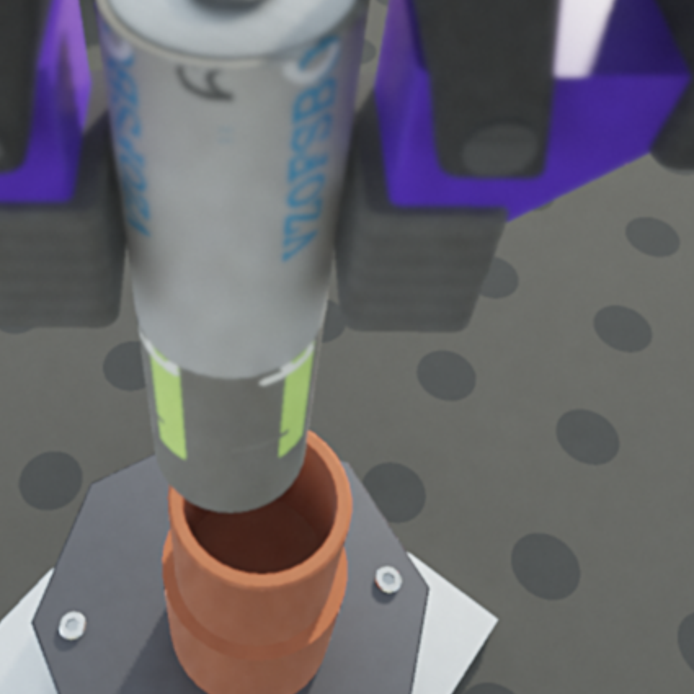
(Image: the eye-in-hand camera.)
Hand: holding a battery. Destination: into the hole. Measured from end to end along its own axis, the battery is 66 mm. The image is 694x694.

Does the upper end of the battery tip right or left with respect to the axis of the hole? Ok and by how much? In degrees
left, 0.3°

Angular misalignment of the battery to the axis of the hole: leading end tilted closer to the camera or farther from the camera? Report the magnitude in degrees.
closer, 0.5°
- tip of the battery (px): (229, 441)
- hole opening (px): (259, 496)
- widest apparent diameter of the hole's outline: 156 px
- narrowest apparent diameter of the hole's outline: 147 px
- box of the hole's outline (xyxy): [181, 426, 337, 574]
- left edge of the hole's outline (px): (182, 492)
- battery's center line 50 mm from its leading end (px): (231, 142)
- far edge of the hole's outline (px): (262, 426)
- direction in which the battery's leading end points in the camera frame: [0.01, 0.63, 0.77]
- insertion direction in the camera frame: [0.00, 0.63, 0.78]
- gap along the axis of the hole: 15.5 mm
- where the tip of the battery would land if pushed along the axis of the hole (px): (229, 495)
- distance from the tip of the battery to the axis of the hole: 4.1 mm
